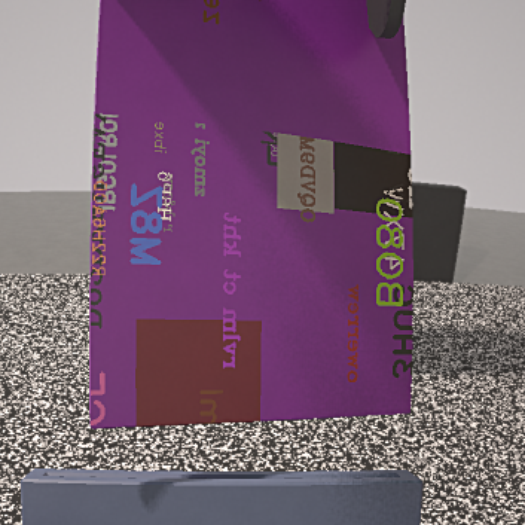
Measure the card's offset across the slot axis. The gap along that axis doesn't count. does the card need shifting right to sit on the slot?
no
